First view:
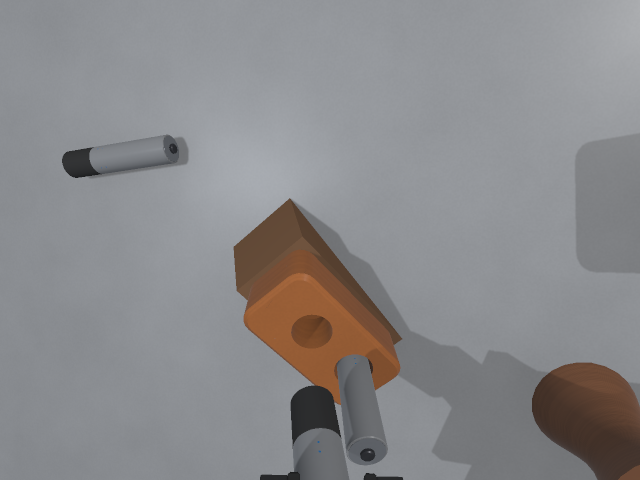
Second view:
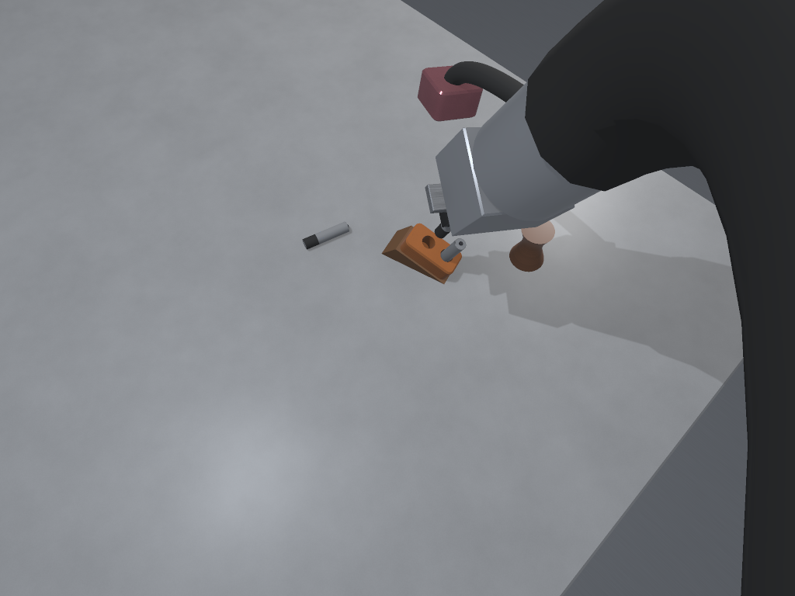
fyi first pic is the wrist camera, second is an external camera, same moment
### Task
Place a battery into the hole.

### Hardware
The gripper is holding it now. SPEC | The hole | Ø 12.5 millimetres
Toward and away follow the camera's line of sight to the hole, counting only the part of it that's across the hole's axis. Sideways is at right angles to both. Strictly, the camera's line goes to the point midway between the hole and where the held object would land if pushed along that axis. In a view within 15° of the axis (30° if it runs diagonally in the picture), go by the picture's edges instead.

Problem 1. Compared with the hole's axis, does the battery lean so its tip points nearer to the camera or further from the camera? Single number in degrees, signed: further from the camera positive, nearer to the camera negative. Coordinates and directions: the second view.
-5
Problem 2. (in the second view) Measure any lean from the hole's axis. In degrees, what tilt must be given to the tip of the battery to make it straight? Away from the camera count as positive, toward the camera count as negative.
+5°
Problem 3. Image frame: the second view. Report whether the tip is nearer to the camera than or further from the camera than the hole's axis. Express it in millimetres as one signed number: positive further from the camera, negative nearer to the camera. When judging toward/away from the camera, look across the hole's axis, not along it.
-1
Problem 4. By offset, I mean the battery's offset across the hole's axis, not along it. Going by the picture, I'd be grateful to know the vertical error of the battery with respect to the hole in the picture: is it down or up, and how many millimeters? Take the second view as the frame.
Down, 1 mm
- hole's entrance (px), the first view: (311, 332)
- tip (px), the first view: (312, 401)
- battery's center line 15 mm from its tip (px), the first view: (318, 456)
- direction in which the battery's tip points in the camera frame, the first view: [-0.12, -0.36, 0.93]
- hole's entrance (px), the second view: (428, 242)
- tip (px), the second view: (439, 233)
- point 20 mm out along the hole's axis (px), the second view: (437, 233)
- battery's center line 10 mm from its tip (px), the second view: (445, 227)
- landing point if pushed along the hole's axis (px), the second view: (428, 243)
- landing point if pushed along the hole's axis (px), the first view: (310, 335)
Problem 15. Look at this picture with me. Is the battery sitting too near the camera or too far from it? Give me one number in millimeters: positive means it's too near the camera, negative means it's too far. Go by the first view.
-1 mm
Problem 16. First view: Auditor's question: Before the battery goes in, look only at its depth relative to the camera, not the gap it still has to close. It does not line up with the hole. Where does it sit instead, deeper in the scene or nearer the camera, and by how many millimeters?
Deeper in the scene, 1 mm
